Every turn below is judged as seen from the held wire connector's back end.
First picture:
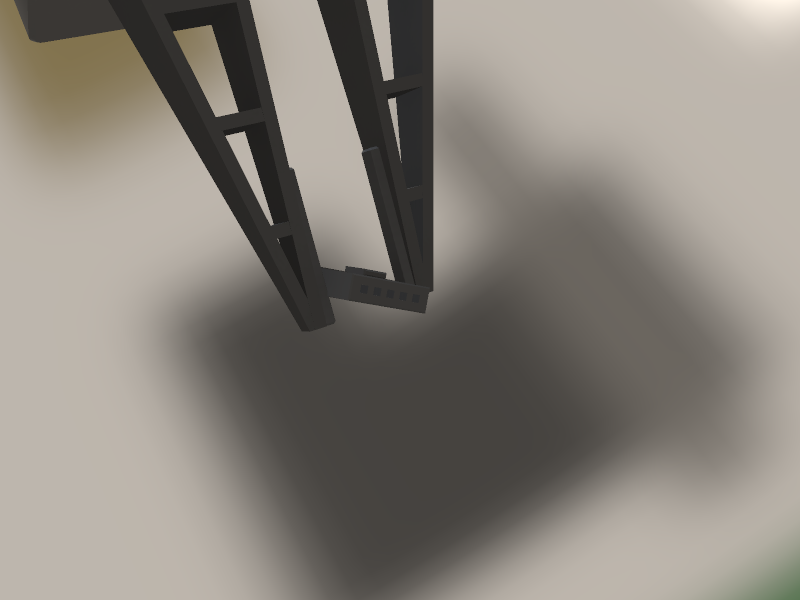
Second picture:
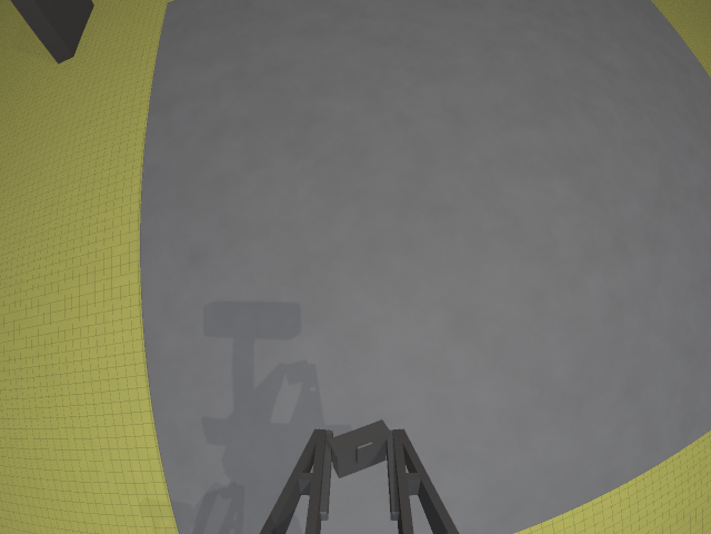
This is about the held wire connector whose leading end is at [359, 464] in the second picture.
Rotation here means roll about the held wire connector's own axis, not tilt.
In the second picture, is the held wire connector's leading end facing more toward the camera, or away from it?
away
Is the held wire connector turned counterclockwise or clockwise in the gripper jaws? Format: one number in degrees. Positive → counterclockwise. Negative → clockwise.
25
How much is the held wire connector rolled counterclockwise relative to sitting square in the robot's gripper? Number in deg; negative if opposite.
25
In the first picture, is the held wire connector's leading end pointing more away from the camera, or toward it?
toward
